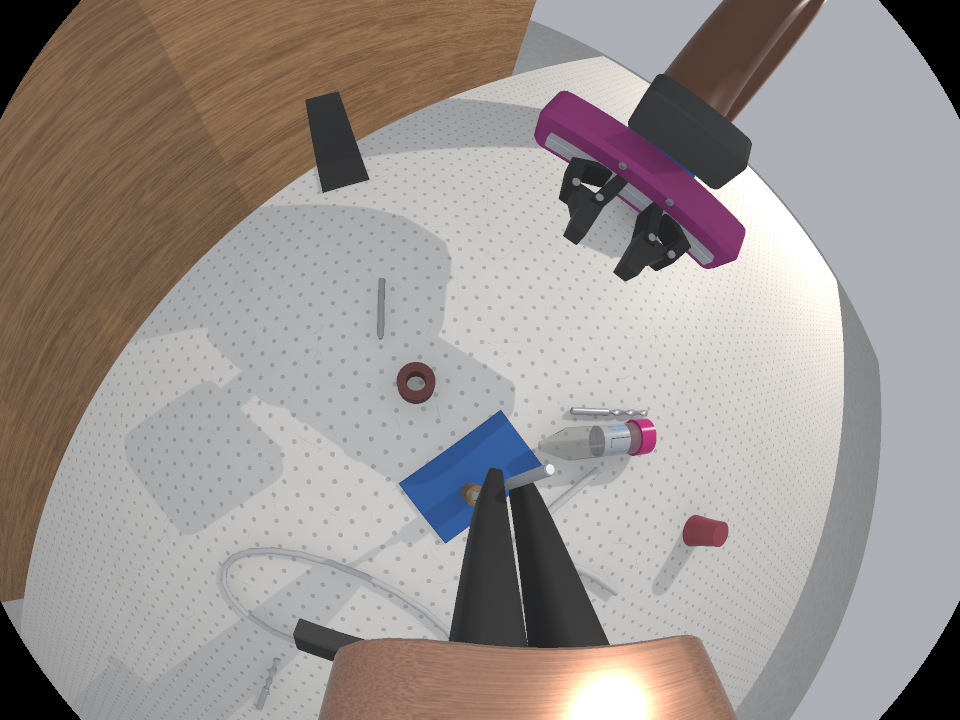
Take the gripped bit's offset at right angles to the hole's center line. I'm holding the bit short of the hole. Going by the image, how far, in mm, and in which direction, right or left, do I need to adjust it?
2.3 mm, right

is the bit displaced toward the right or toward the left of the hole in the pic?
toward the left

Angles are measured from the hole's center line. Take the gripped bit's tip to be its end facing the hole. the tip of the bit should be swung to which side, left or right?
right

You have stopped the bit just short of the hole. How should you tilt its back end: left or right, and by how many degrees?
Left, 16.0°

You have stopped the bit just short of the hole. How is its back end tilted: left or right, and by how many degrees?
Right, 16.0°

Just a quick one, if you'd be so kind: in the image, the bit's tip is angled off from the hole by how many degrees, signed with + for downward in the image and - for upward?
+13.3°
